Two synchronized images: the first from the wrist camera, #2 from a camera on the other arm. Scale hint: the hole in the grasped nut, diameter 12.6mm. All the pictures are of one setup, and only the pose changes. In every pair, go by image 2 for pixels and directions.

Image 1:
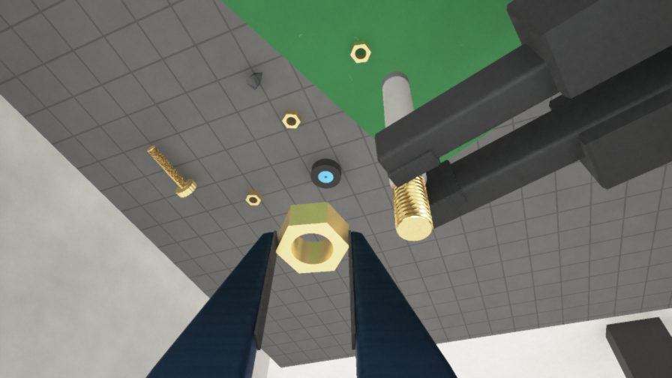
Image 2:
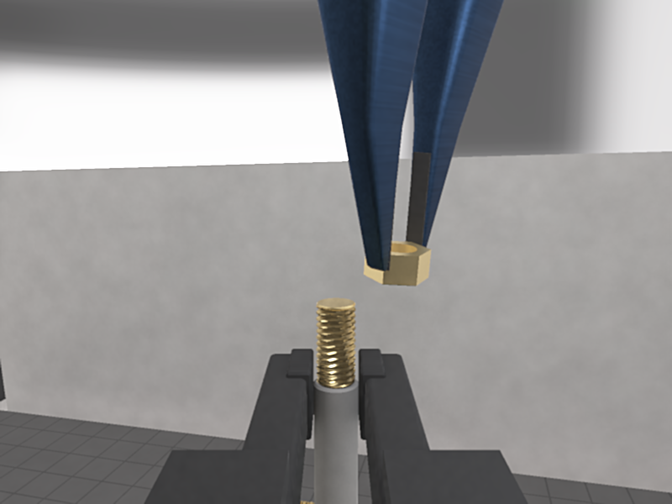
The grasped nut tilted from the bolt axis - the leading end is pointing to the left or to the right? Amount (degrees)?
3 deg left

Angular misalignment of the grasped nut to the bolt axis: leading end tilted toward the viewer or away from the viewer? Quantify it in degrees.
6 deg away

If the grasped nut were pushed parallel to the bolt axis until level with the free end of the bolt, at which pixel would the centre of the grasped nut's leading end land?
[395, 283]

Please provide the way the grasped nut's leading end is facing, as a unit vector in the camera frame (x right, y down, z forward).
[-0.05, 0.96, 0.26]

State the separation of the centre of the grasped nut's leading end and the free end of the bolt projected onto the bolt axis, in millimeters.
2

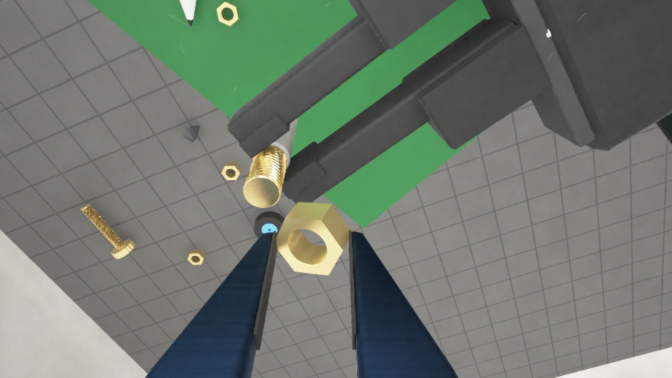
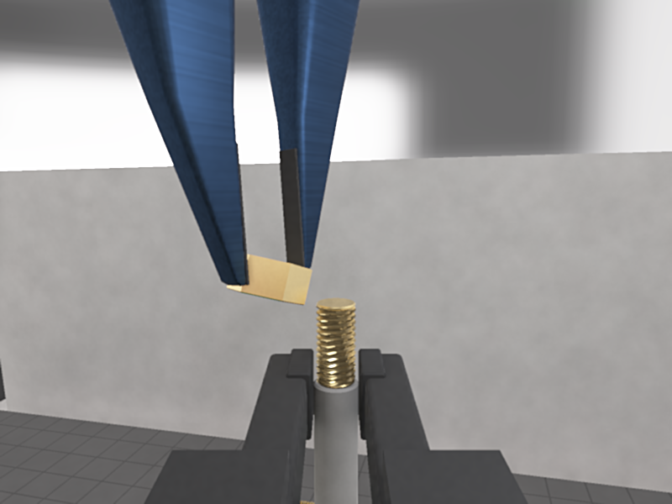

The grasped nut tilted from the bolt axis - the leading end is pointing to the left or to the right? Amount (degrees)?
13 deg left

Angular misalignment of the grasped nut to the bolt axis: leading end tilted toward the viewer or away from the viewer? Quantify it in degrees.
13 deg toward

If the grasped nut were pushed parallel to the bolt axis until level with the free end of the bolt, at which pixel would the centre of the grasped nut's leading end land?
[265, 309]

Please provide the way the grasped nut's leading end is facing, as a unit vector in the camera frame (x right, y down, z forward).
[-0.21, 0.97, -0.09]

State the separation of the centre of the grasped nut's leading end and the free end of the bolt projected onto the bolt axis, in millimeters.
4

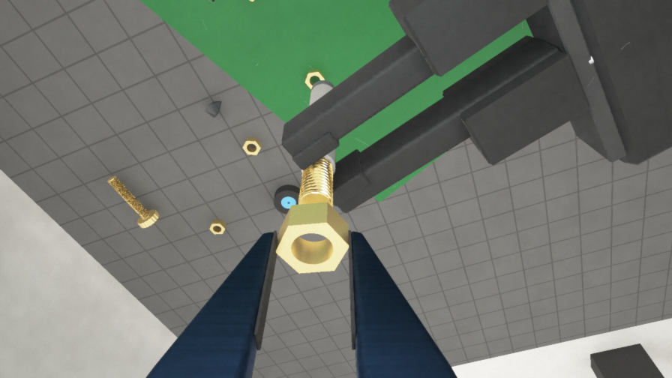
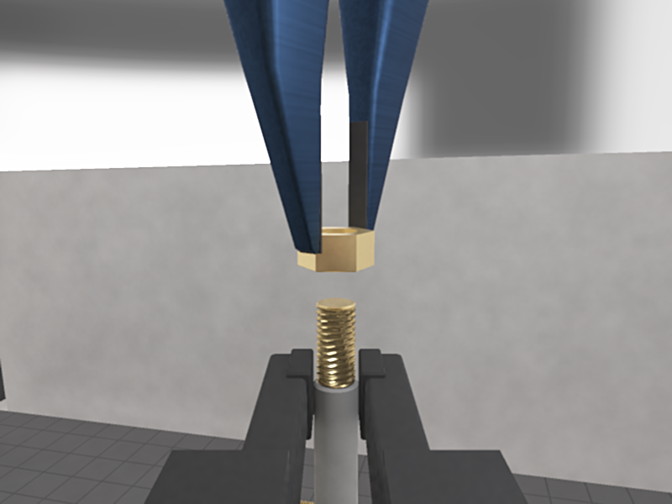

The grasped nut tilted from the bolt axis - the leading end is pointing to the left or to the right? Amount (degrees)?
0 deg

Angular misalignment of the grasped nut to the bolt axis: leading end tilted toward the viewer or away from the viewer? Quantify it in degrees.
0 deg

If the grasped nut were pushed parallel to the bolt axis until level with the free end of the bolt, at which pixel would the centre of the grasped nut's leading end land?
[335, 302]

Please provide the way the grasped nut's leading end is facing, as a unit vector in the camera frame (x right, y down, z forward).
[0.00, 0.99, 0.16]

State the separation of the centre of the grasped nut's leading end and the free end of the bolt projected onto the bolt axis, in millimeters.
11

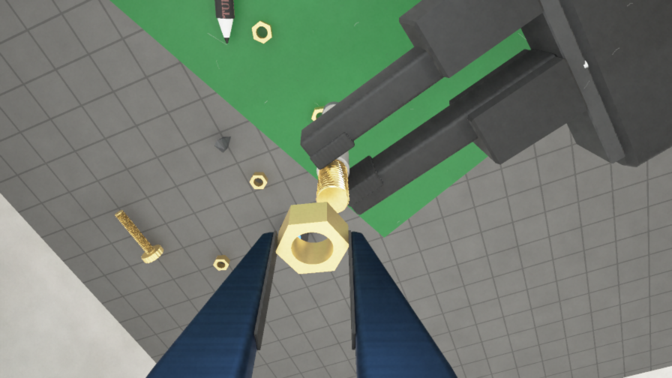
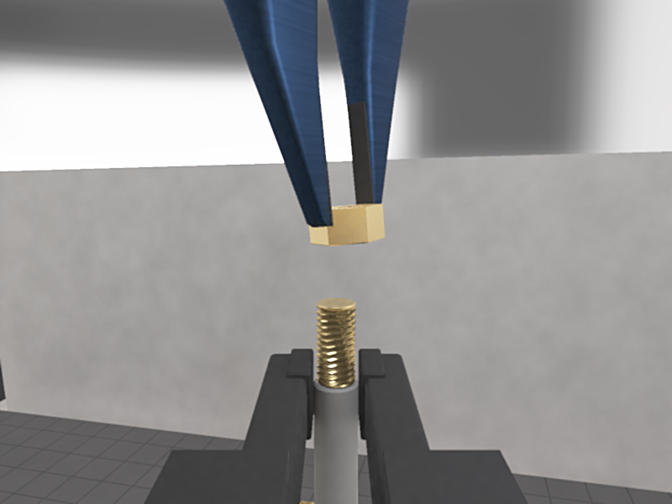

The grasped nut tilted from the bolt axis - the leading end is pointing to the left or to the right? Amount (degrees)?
5 deg right

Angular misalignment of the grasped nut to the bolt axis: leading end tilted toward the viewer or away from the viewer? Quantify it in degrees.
2 deg toward

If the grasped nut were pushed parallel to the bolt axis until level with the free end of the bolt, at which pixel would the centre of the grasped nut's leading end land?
[347, 298]

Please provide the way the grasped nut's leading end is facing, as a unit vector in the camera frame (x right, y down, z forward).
[0.08, 0.99, 0.13]

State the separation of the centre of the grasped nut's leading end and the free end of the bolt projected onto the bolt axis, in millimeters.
18

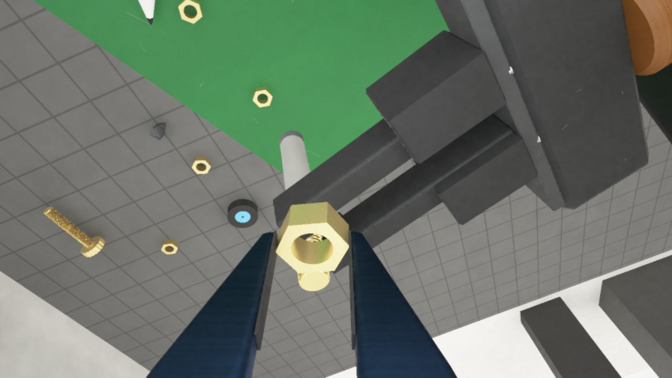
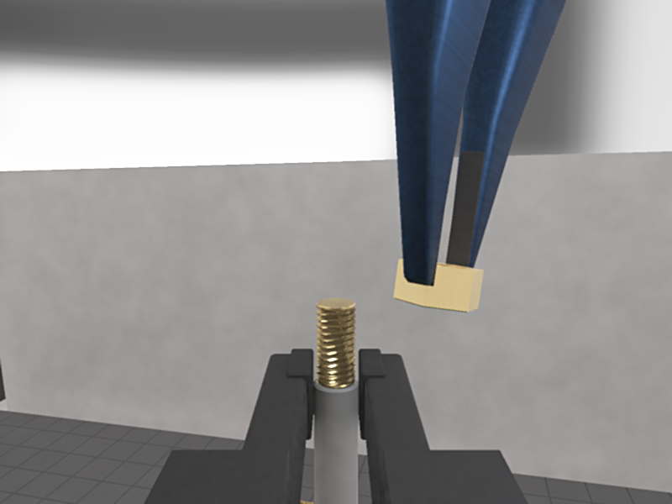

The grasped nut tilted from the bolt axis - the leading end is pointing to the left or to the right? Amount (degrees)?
7 deg left

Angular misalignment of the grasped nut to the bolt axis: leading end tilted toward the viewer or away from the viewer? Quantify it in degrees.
7 deg toward

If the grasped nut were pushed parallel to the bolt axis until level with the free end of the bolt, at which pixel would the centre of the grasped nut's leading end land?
[435, 320]

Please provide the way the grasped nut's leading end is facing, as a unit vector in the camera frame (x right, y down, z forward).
[-0.13, 0.99, 0.04]

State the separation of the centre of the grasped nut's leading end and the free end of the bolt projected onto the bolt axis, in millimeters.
4
